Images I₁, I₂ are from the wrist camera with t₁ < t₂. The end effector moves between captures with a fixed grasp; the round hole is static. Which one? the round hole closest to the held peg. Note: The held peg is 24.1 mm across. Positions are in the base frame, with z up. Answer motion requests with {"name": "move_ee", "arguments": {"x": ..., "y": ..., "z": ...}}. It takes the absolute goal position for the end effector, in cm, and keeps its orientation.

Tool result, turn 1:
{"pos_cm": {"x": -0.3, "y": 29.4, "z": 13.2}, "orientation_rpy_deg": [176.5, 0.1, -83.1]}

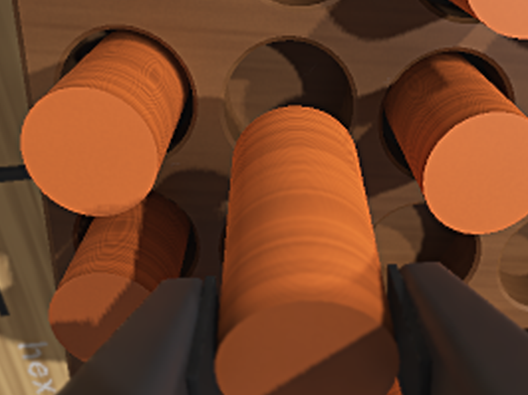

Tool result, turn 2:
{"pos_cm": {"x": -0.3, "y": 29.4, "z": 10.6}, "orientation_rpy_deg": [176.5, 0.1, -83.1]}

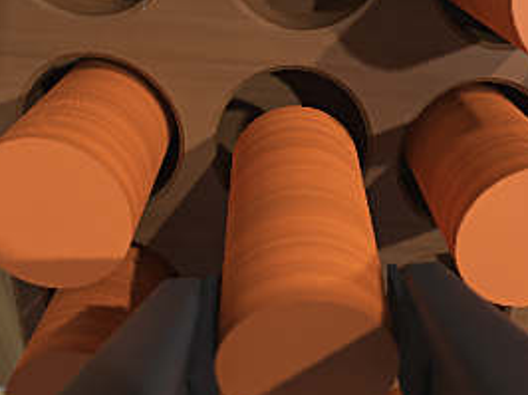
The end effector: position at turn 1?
{"x": -0.3, "y": 29.4, "z": 13.2}
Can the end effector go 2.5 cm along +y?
{"name": "move_ee", "arguments": {"x": -0.3, "y": 31.9, "z": 10.6}}
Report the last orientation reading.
[176.5, 0.1, -83.1]
